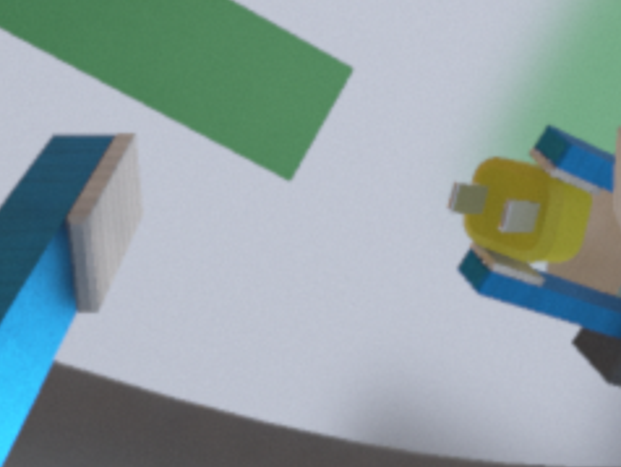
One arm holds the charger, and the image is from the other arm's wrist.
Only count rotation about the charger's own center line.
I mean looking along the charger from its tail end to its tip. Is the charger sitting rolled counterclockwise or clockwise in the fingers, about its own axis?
clockwise
